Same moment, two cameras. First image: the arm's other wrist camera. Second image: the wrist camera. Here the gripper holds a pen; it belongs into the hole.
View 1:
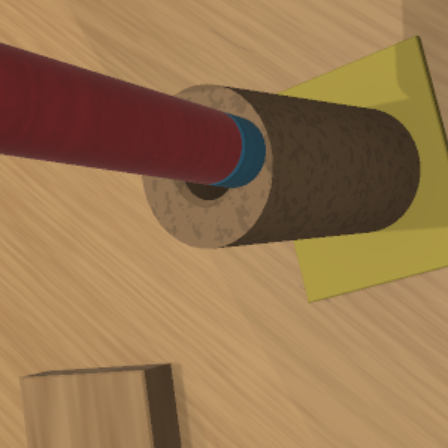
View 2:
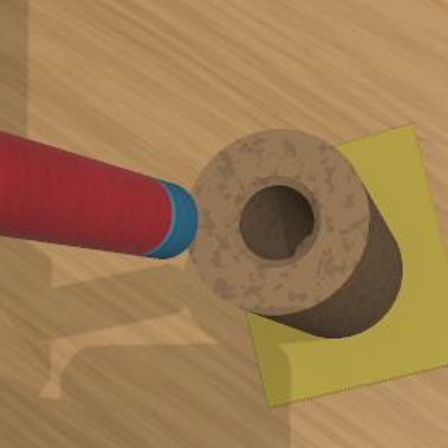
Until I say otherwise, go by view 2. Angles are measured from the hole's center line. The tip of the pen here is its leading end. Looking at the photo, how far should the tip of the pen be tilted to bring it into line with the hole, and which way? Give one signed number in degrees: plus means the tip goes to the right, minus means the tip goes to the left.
-8.6°
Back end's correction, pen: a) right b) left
a
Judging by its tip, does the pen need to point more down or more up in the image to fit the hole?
down
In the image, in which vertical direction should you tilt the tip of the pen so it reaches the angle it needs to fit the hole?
Down
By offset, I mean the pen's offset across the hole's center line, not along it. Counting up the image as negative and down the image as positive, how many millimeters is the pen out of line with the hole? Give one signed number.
+1.1 mm
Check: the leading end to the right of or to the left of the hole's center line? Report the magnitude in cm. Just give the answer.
left, 1.34 cm
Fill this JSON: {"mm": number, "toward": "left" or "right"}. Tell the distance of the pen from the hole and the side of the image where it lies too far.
{"mm": 13.4, "toward": "left"}
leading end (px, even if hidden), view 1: (236, 153)
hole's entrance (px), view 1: (204, 167)
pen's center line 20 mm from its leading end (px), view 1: (167, 137)
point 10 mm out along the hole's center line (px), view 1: (165, 166)
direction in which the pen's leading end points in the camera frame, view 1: [0.39, 0.00, 0.92]
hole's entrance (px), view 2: (274, 221)
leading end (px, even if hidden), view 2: (166, 221)
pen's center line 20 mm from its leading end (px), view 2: (92, 204)
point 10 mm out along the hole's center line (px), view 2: (259, 208)
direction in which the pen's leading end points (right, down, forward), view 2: [0.39, 0.00, 0.92]
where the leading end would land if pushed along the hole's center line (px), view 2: (186, 232)
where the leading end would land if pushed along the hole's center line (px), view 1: (270, 154)
